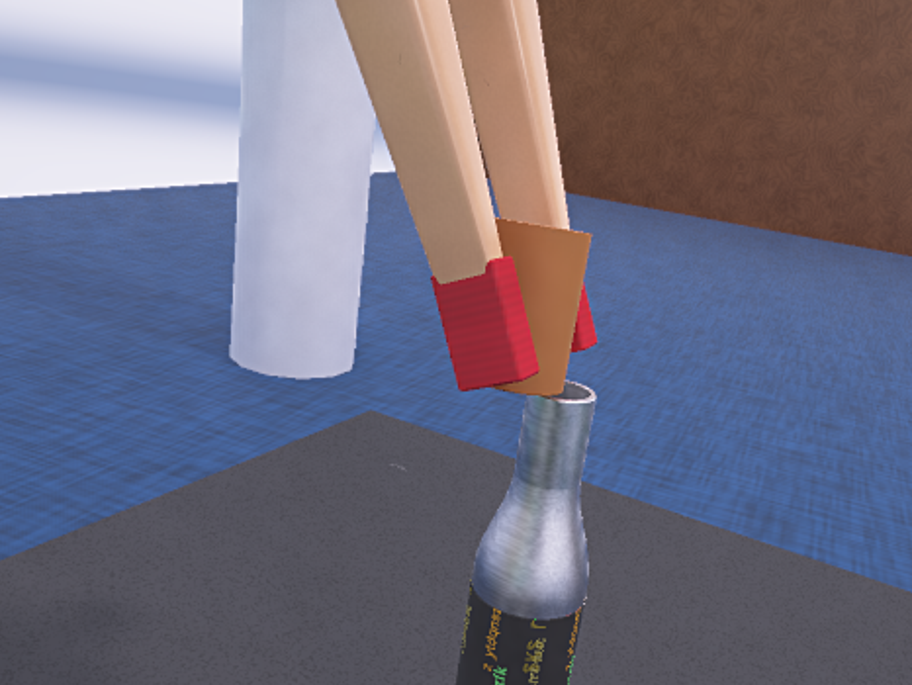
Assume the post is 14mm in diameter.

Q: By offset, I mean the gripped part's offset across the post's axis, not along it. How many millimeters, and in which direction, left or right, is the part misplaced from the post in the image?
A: 9.5 mm, left
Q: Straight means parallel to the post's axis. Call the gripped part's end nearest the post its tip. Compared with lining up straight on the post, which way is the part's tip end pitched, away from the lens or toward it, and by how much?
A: Toward the lens, 7°
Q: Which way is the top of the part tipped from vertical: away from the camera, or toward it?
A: away
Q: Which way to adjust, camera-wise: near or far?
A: Far.
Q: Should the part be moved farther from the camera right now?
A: Yes
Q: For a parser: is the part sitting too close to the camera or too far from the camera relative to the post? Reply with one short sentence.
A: It is too close to the camera.
